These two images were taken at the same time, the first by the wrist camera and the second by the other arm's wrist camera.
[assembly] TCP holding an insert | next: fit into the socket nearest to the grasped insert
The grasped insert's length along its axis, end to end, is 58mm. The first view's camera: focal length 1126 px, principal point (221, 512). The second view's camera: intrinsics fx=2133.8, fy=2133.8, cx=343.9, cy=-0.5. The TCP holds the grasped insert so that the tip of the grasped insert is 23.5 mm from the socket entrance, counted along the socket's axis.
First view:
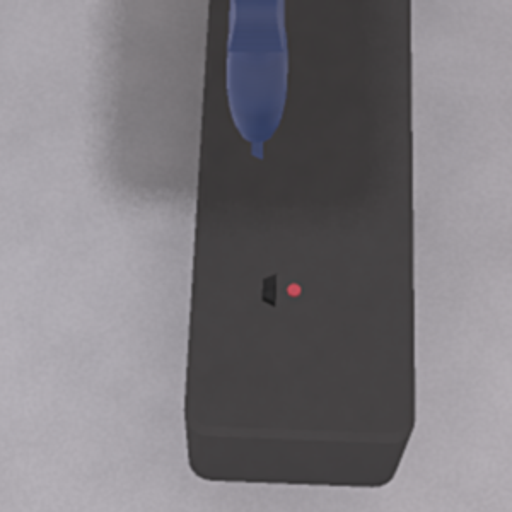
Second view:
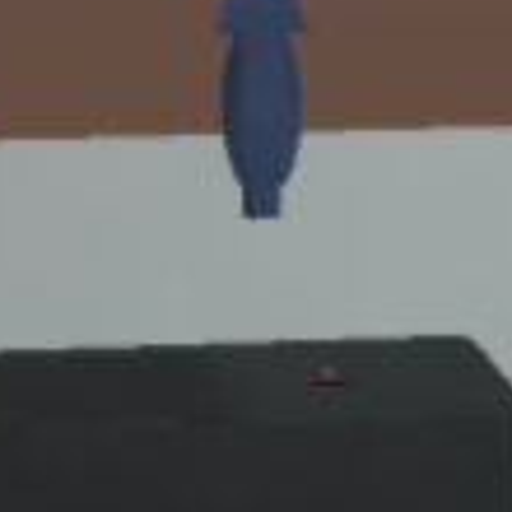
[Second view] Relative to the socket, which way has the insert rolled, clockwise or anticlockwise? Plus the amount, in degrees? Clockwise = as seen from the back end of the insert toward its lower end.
anticlockwise, 1°
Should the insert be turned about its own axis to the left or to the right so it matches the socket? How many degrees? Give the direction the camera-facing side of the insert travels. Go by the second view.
left, 1°
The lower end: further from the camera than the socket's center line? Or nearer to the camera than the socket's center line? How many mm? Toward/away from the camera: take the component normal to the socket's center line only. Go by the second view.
nearer, 4.1 mm
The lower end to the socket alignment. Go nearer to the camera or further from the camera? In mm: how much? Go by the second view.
further, 4.1 mm
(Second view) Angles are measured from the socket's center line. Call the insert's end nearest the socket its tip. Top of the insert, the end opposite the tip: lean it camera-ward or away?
Away
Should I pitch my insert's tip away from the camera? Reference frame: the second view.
No.
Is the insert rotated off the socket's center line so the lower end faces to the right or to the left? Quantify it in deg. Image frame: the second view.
right, 1°
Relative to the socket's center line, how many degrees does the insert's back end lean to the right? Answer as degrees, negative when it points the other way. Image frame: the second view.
-1
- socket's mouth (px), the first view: (269, 290)
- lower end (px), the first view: (257, 144)
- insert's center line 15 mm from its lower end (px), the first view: (257, 69)
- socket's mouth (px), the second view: (331, 383)
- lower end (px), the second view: (263, 218)
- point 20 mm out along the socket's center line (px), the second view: (332, 237)
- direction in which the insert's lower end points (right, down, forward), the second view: [0.01, 0.99, 0.14]
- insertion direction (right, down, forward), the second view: [-0.01, 0.99, 0.11]
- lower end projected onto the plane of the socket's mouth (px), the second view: (262, 392)
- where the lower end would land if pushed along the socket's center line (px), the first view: (253, 236)
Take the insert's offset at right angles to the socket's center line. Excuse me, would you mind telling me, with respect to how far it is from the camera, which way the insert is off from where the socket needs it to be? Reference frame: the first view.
Too far from the camera
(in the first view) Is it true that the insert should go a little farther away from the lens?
No
